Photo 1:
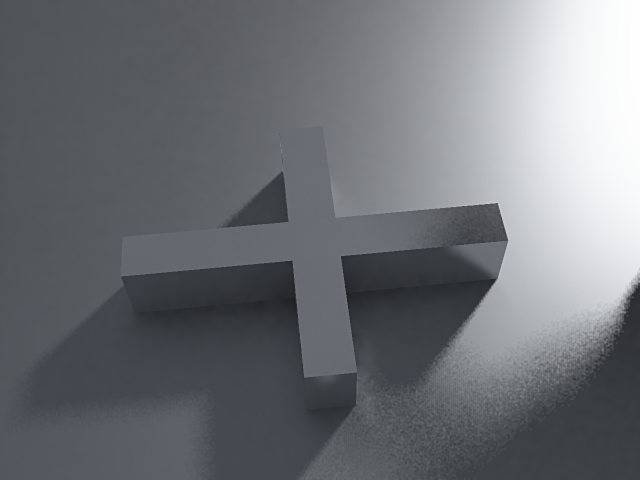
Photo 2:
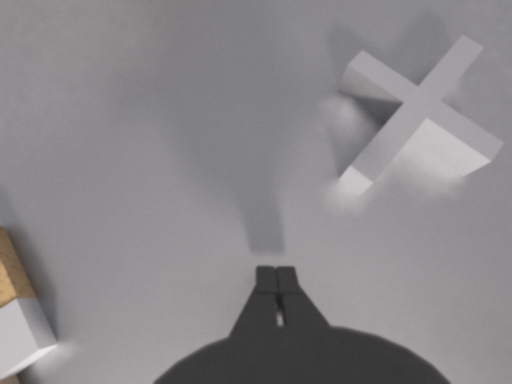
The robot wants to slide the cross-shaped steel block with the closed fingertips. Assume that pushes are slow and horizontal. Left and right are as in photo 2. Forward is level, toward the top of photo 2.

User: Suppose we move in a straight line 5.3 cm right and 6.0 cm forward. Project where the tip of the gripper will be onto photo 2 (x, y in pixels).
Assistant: (370, 161)

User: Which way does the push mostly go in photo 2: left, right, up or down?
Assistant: up

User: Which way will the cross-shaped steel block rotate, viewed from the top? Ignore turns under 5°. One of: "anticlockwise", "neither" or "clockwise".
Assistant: neither

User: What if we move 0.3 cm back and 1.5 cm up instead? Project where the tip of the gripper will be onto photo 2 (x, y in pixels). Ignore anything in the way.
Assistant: (277, 281)
